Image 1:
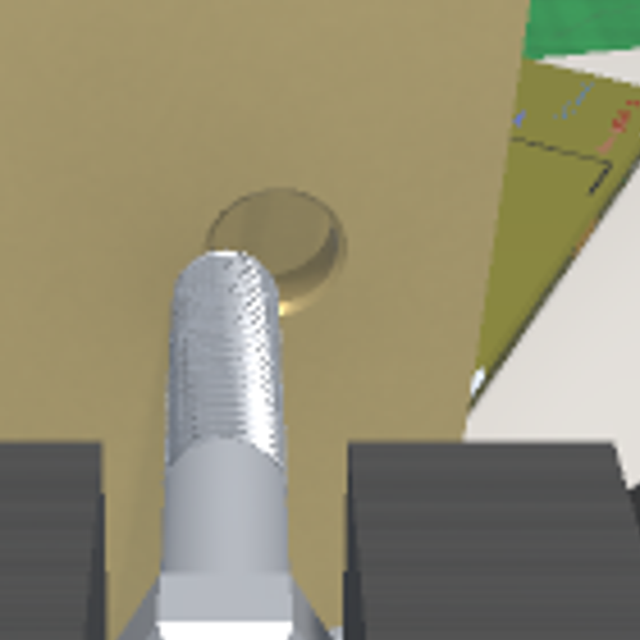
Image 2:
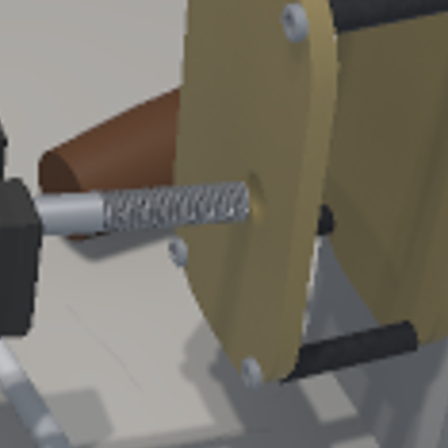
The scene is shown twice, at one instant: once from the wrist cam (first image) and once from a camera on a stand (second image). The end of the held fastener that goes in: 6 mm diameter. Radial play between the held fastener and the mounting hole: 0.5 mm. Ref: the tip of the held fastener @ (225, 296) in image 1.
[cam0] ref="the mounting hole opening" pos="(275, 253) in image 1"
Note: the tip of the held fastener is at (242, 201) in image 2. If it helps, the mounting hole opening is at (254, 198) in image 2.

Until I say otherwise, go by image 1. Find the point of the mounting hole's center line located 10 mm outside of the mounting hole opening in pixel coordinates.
(293, 351)
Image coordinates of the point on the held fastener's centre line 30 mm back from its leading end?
(225, 582)
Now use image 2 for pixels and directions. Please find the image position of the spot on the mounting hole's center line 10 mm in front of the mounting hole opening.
(189, 212)
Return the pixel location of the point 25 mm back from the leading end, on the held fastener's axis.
(77, 213)
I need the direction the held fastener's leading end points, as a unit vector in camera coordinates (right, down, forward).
[0.98, -0.08, 0.20]
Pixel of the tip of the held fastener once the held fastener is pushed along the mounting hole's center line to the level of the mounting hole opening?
(245, 200)
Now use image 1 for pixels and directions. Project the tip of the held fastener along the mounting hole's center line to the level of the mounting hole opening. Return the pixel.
(224, 292)
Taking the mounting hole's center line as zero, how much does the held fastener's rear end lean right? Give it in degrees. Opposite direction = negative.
-3
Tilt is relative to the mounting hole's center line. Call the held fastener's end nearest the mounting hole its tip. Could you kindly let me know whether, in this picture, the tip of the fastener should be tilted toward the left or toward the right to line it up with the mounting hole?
The tip should be tilted toward the left.
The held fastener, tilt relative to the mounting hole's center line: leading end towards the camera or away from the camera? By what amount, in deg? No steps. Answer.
Away, 7 degrees
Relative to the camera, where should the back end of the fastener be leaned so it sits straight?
Away from the camera
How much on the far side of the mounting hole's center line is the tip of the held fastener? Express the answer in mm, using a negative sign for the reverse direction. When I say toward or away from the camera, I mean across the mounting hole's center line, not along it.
1.9
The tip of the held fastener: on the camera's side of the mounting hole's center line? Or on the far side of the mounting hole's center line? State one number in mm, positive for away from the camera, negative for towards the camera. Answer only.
1.9
